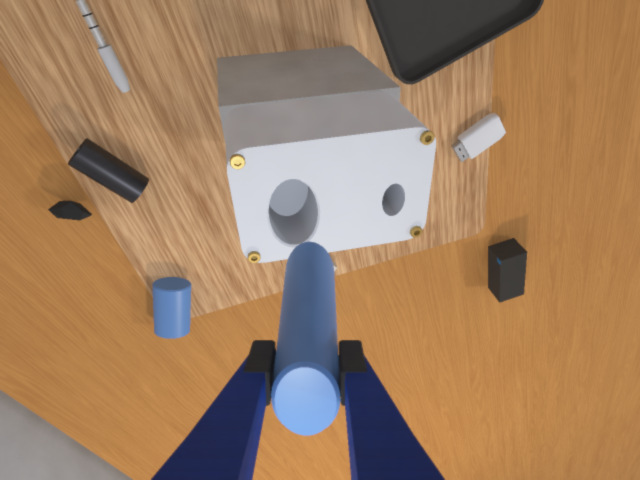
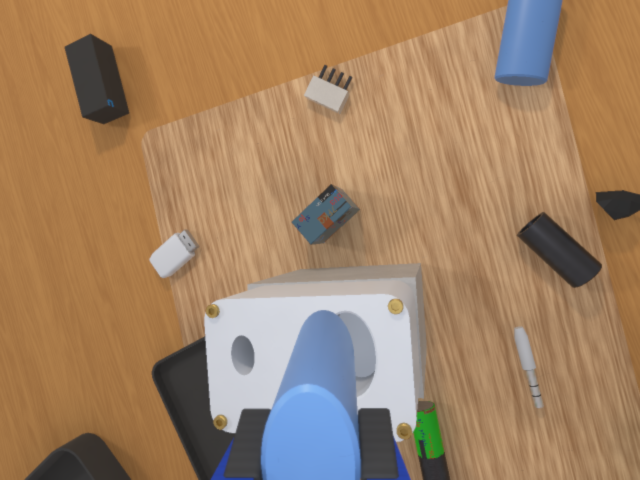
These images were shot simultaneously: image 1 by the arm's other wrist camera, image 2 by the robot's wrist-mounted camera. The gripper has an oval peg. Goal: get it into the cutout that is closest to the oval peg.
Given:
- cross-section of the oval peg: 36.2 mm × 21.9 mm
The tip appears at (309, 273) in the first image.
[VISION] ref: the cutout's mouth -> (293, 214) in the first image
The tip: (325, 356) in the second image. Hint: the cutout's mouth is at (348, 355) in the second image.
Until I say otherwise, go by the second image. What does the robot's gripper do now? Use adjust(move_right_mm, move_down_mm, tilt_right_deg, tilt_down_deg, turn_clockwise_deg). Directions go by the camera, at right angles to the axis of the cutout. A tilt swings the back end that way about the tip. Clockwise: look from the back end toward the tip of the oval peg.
adjust(1.9, 9.6, -12, -4, -3)
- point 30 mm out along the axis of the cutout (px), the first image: (304, 250)
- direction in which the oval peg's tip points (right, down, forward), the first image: [0.00, -0.54, 0.84]
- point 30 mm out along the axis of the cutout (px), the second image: (332, 377)
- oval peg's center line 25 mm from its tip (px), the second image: (321, 384)
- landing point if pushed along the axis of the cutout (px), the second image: (343, 334)
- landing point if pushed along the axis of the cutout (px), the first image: (297, 230)
